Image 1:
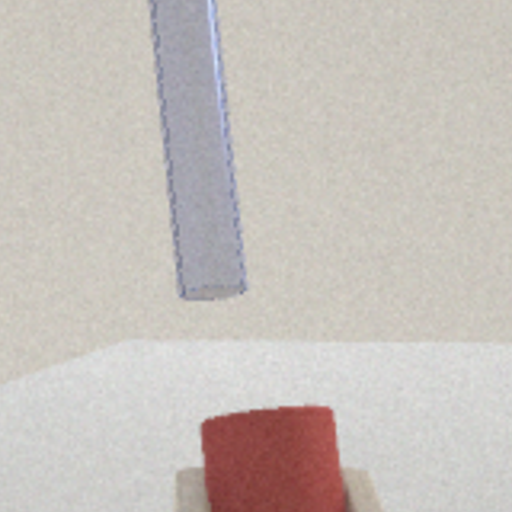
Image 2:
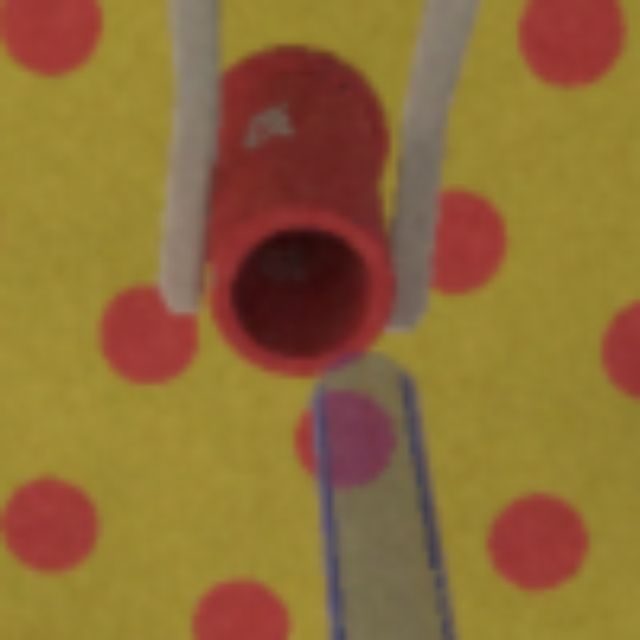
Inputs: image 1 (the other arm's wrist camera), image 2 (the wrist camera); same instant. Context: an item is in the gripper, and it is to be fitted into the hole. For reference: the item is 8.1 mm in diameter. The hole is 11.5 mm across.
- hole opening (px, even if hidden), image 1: (266, 415)
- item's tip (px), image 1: (213, 292)
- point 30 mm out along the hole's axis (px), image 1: (238, 159)
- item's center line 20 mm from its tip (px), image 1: (195, 126)
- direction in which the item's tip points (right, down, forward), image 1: [0.10, 0.99, -0.11]
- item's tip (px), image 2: (364, 400)
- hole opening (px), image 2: (302, 294)
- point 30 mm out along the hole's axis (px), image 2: (316, 473)
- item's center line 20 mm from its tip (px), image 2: (380, 532)
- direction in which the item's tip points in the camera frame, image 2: [0.01, -0.56, 0.83]
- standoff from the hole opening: 1.49 cm
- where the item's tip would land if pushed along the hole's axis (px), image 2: (354, 316)
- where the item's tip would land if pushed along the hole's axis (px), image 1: (226, 420)
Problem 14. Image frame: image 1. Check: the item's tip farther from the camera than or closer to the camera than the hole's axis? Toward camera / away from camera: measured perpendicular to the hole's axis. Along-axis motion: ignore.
farther
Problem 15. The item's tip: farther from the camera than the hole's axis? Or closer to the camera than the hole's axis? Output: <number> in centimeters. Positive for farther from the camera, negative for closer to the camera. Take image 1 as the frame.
0.13
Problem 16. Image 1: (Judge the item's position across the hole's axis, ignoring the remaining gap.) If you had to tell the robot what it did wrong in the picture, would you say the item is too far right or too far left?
I'd say it's too far left.
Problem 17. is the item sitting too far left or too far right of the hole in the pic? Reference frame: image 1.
too far left
